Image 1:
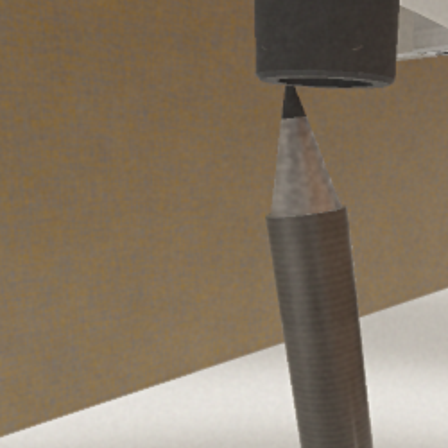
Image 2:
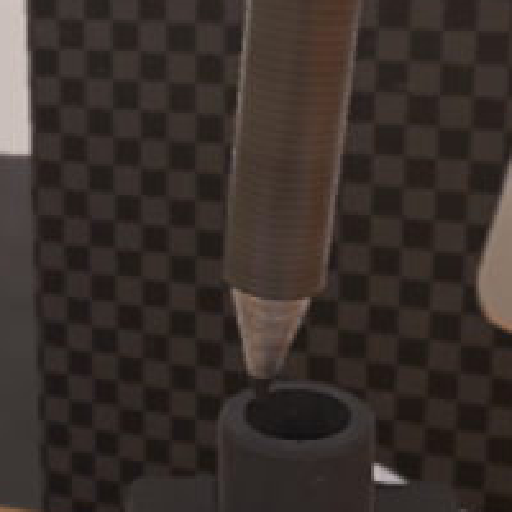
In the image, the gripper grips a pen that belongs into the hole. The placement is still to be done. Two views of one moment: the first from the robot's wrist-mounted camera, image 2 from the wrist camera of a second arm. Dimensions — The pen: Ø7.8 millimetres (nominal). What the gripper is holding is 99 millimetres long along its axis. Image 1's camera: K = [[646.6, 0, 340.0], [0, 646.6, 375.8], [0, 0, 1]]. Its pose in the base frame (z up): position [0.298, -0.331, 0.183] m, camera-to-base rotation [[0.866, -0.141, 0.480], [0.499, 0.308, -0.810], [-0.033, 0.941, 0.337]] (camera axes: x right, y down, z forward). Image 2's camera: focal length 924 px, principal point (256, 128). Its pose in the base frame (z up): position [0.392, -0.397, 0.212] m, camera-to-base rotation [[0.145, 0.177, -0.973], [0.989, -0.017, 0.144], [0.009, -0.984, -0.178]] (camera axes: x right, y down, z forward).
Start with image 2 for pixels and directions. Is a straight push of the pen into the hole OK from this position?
Not yet. Tilt the pen's tail end 5.2° left and 6.9° away from the camera, pivoting on its leading end. Move the pen 3.0 mm right and 1.7 mm toward the camera. Then guide it straight in.
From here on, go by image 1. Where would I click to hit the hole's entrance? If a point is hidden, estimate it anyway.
(325, 82)
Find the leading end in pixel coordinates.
(289, 85)
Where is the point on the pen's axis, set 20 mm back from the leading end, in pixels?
(318, 305)
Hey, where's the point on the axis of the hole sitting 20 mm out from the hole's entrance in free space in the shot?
(319, 309)
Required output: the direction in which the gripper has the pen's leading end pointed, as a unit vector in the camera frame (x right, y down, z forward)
[-0.12, -0.93, -0.34]
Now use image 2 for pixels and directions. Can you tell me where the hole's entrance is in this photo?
(297, 413)
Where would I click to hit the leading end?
(259, 399)
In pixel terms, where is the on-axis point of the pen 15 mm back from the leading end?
(279, 225)
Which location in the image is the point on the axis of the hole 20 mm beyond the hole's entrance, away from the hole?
(301, 159)
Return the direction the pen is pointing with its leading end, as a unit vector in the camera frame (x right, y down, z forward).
[-0.10, 0.95, 0.30]
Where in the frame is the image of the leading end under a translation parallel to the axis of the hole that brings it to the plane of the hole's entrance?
(259, 402)
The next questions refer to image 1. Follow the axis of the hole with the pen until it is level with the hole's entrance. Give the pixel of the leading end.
(289, 82)
